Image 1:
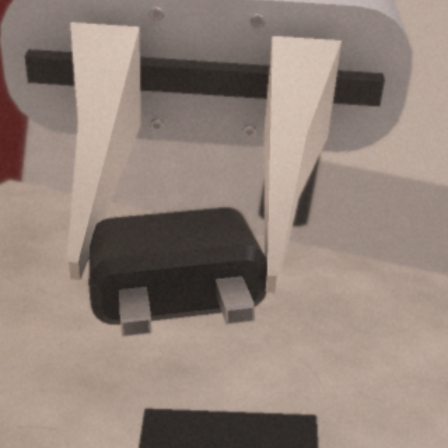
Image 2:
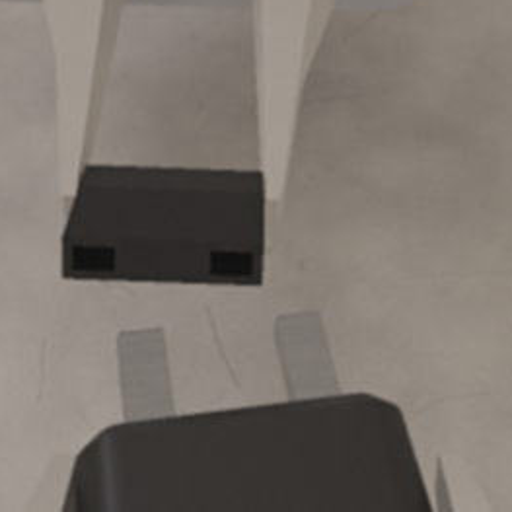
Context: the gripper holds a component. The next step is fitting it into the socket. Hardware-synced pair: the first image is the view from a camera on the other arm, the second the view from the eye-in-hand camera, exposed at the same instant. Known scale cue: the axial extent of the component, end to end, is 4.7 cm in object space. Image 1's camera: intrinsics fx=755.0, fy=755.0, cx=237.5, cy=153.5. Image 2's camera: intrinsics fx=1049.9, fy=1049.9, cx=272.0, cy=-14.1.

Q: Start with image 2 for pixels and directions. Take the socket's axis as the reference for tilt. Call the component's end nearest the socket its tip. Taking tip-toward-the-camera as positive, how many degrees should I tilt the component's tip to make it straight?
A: -20.1 degrees

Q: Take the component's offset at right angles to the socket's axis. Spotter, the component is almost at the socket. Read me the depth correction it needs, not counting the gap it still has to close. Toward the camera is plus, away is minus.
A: -4 mm

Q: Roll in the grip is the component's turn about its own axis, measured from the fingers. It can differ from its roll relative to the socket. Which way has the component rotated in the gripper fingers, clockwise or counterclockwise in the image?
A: Clockwise

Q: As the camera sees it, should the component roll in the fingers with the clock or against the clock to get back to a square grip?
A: against the clock

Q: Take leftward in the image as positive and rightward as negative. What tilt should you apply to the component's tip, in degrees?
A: -13.0°

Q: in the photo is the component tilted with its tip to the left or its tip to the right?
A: left

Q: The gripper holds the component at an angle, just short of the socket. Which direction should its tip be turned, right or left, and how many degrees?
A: Right, 13.0 degrees

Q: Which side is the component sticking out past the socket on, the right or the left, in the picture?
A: right

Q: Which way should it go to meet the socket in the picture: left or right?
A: Left
